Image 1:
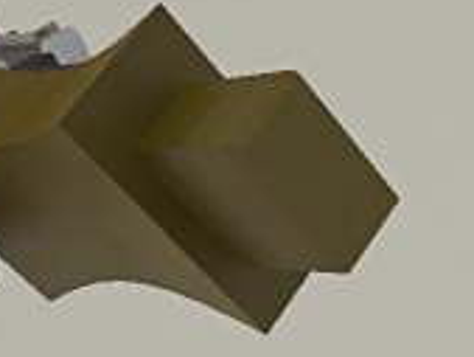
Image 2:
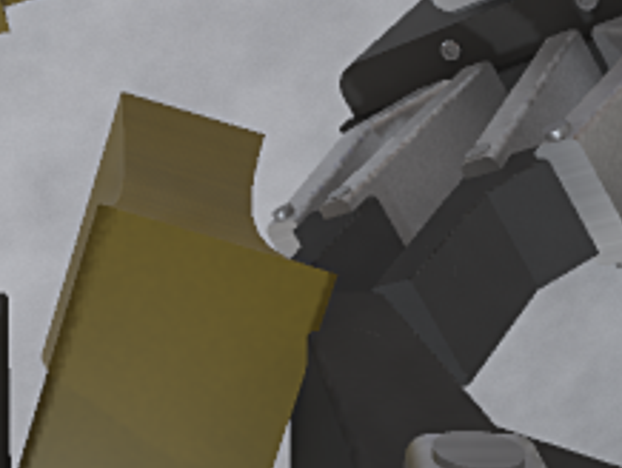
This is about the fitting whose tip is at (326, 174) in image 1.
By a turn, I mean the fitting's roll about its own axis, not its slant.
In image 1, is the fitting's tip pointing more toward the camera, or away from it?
Toward

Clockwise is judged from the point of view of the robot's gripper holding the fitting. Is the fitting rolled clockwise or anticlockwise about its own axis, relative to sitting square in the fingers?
Clockwise
